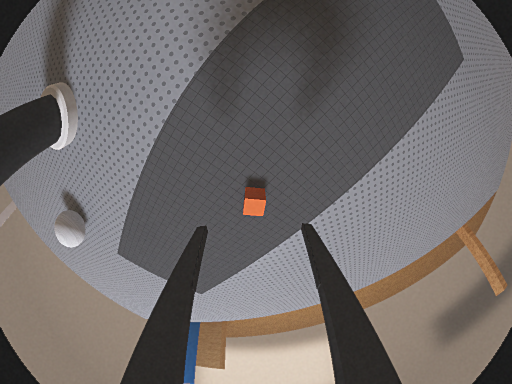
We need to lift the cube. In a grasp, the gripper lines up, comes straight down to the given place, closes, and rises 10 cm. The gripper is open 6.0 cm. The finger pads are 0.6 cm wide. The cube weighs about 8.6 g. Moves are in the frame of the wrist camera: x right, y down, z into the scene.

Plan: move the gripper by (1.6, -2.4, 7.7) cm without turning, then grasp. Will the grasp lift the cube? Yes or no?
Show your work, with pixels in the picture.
Open fingertips: (242, 190) and (298, 189)
Their height above the table: 0.8 cm
Way in: clear.
The fingers overlap it by 1.3 cm from their tips.
They meet a corner or a slope.
That's too steep for friction to hold.
Answer: No
